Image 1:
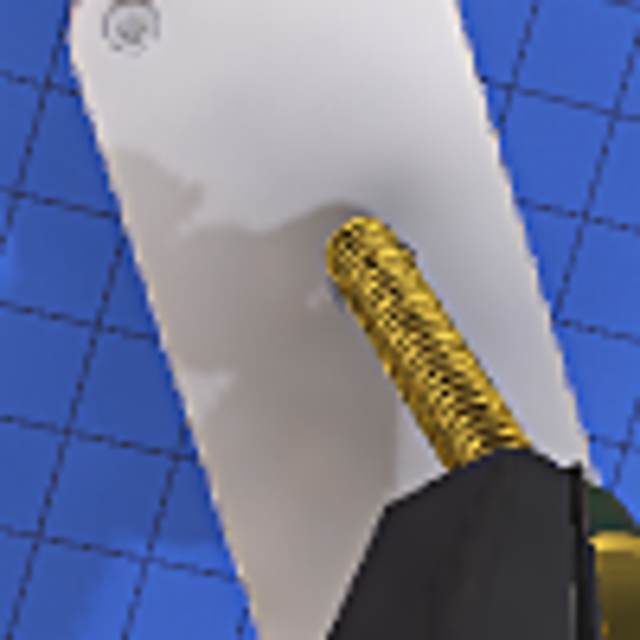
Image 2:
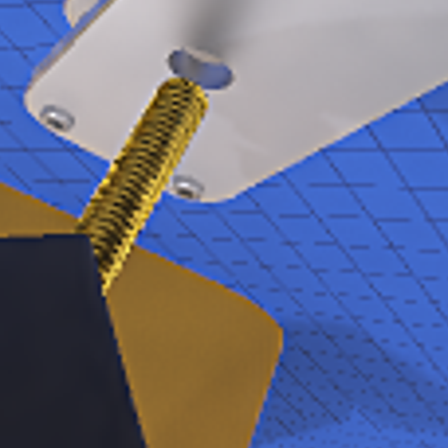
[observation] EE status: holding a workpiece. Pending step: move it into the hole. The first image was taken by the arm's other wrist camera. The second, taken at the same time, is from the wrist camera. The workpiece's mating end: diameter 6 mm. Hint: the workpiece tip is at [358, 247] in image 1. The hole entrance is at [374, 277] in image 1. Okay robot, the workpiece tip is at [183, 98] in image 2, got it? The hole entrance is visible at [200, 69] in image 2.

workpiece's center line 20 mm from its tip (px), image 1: [452, 399]
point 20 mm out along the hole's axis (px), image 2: [137, 229]
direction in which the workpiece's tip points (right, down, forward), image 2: [0.41, -0.67, 0.62]
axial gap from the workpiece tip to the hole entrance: 2.0 mm
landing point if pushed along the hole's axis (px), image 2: [189, 83]
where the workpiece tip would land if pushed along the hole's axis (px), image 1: [356, 239]
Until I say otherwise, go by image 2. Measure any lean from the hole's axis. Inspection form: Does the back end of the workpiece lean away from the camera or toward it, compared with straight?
The back end leans 21° toward the camera.
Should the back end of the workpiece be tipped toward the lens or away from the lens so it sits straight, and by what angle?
Away from the lens, 21°
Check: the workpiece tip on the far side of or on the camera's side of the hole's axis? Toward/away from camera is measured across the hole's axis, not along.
far side
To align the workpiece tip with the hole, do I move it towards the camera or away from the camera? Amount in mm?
towards, 3.5 mm
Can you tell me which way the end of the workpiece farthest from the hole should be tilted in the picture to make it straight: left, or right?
Right
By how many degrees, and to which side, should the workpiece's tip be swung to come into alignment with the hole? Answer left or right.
5 degrees, left
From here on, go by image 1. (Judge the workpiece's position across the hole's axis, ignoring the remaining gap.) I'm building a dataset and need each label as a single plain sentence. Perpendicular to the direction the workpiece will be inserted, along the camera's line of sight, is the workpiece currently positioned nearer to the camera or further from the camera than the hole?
It is positioned nearer to the camera.
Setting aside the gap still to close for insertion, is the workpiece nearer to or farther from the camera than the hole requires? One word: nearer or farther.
nearer
